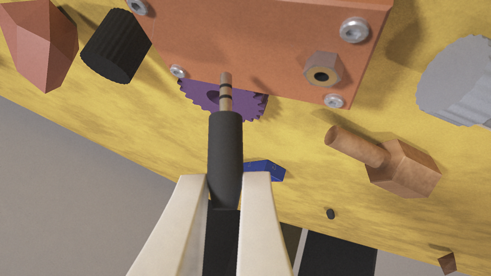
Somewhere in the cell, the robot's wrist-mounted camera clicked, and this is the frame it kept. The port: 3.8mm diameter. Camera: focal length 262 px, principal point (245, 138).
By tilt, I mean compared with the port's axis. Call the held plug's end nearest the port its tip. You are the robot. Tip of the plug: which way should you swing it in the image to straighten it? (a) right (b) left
a
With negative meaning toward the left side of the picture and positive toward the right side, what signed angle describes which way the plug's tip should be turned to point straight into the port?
+20°
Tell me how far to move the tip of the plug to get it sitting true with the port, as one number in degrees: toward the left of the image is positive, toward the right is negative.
-20°
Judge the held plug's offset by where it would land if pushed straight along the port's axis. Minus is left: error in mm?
-24.4 mm
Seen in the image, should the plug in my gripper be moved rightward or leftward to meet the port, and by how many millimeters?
Rightward, 24.4 mm
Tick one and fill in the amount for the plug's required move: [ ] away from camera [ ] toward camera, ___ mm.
Toward camera, 10.4 mm
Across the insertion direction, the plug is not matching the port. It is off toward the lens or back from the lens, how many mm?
Back from the lens, 10.4 mm.
